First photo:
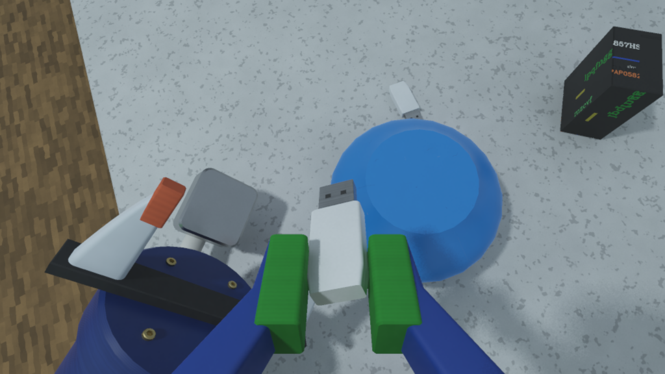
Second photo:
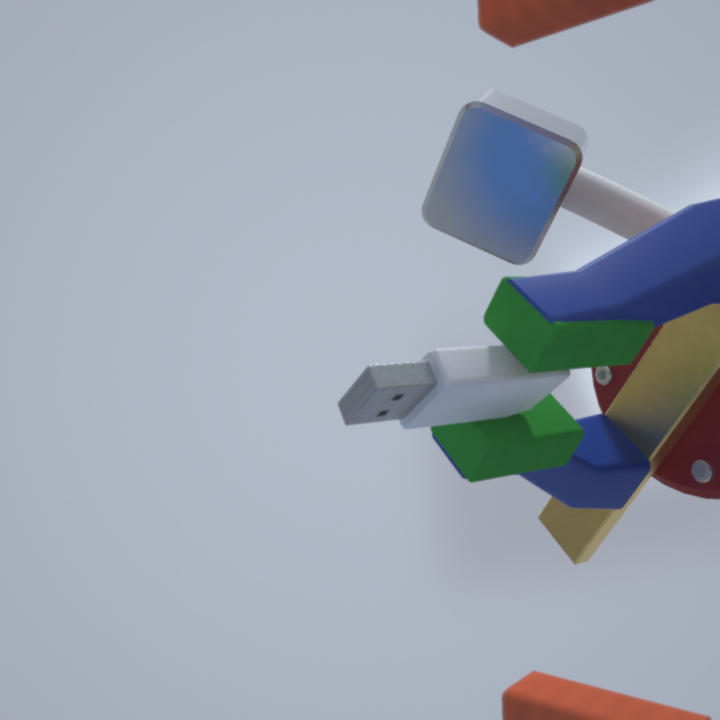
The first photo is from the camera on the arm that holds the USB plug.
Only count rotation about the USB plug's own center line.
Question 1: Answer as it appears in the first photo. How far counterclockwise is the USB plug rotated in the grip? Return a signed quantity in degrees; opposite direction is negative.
+18
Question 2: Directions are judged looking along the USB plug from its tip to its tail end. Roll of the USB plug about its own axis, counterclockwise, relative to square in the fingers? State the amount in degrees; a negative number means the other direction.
-18
